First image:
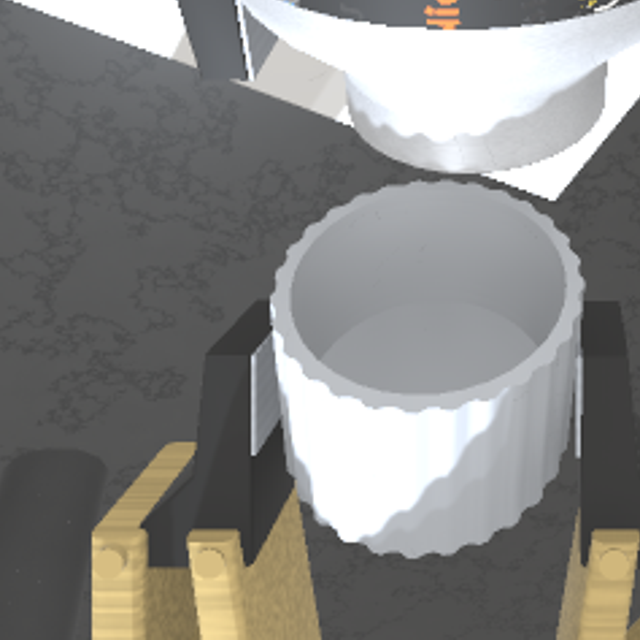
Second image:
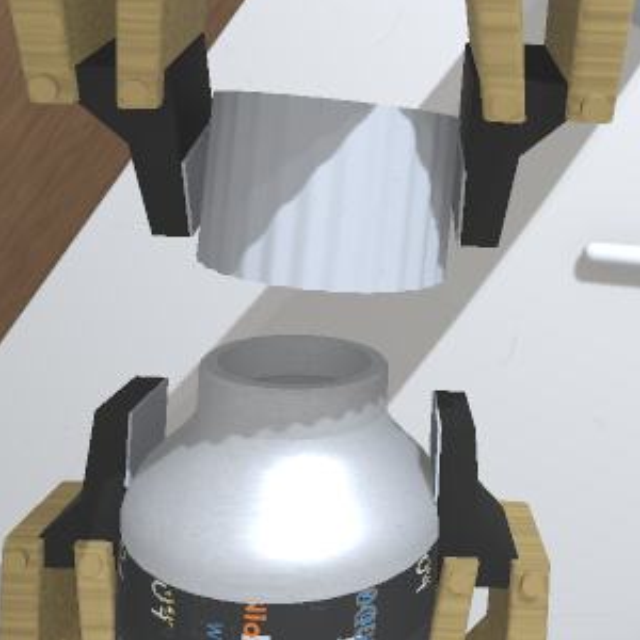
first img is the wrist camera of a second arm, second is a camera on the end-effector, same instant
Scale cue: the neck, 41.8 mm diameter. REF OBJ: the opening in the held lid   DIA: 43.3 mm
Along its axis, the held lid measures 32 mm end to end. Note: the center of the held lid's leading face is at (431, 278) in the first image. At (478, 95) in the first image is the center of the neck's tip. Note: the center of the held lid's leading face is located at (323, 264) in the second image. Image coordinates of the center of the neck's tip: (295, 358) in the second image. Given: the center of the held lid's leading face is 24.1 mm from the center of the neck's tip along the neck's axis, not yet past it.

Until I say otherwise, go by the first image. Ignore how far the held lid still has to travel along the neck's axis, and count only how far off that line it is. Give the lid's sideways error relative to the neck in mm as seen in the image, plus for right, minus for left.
-9 mm
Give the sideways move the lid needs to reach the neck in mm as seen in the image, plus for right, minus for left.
+9 mm
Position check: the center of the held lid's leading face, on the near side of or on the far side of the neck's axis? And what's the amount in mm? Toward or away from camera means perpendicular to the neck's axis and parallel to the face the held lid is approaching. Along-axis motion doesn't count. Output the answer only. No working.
Near side, 15 mm
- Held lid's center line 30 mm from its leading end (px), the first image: (430, 407)
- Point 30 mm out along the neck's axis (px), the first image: (482, 235)
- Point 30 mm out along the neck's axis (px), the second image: (302, 224)
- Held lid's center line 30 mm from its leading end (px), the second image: (338, 116)
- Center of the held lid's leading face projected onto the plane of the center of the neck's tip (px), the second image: (316, 384)
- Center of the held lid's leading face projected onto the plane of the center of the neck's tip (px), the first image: (423, 156)
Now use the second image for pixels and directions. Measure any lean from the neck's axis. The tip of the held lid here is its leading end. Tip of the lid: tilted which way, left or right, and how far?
3° to the left
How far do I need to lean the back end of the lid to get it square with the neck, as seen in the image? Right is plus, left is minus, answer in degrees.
-3°
